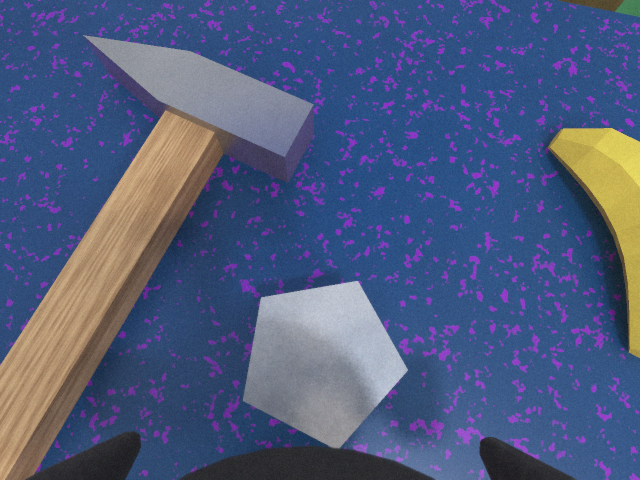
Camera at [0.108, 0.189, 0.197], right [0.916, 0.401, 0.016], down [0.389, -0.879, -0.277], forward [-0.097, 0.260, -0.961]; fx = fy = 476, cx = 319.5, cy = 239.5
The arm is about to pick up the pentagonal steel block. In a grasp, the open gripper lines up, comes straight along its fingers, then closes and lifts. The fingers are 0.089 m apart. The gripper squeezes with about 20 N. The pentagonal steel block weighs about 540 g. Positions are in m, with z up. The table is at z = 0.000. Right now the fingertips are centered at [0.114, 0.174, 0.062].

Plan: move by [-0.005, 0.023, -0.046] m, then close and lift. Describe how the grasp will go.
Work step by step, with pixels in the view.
Open fingertips: [202, 356] and [444, 360]
Their height above the table: 0.017 m
Way in: clear.
The fingers overlap it by 0.021 m from their tips.
Width at the pads: 0.053 m
Once gripped, the pads press on it about 5° from head-on.
Weight: about 540 g
Center of mass: [320, 359]
The pads can hold that.
Answer: It's held firmly, and lifts cleanly.

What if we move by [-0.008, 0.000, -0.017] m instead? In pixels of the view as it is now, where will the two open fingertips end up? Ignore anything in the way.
[137, 422] and [435, 427]

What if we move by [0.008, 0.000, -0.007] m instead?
[175, 450] and [498, 455]
